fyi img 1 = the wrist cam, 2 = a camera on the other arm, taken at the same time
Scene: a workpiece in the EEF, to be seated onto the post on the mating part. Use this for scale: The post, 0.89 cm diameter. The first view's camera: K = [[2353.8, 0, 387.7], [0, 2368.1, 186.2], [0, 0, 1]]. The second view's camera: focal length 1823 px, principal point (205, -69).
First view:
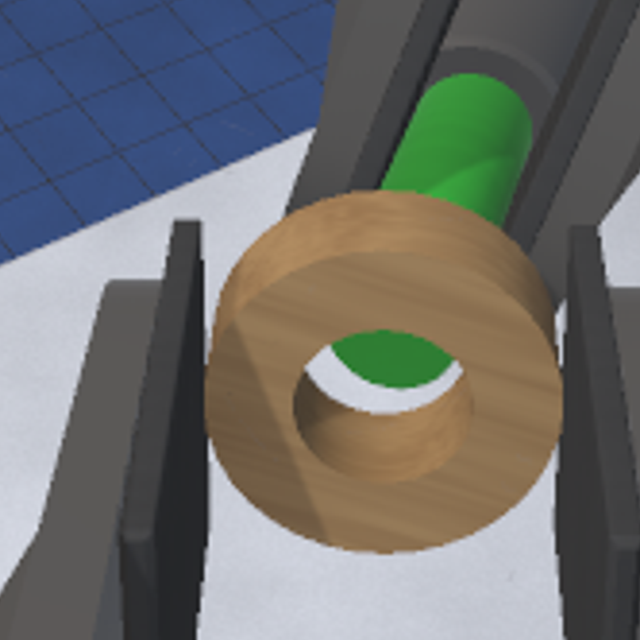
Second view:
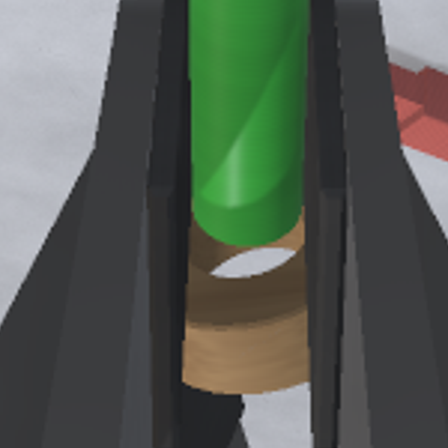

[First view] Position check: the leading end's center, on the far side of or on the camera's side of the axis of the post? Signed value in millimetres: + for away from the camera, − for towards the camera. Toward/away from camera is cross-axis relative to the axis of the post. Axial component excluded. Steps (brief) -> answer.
The first view: leading end at (384, 340), post at (391, 329)
The second view: leading end at (245, 228), post at (247, 205)
Let g be the gap along the axis, d the offset away from the first view's camera, and s the offset to the right in the first view
s ≈ -0.2 mm
In the first view it looks 0.8 mm out along the axis: 0.55 g + 0.83 d = 0.8
In the second view it looks 1.9 mm out along the axis: 0.69 g - 0.73 d + 0.01 s = 1.9
Solving: g = 2.2 mm, d = -0.5 mm
Answer: -0.5

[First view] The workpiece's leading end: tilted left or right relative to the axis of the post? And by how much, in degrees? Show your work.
Leading end at (384, 340)
10 mm back along its center line: (383, 430)
If it were straight, that would be at (348, 428)
The difference has a component of 32.9 px right
At about 17.0 px/mm, that's 32.9 / 17.0 = 1.9 mm
Its rear end leans asin(1.9 / 10) = 11° that way, so its leading end points left
Answer: 11 degrees left

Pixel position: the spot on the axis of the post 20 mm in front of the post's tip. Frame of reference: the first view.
(317, 512)

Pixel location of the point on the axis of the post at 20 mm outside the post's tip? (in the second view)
(246, 363)

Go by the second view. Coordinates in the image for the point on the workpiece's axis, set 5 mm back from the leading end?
(256, 272)

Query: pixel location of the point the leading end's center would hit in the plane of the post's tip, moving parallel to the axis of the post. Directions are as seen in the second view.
(245, 209)

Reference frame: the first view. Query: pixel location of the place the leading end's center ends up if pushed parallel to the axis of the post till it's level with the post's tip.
(392, 322)
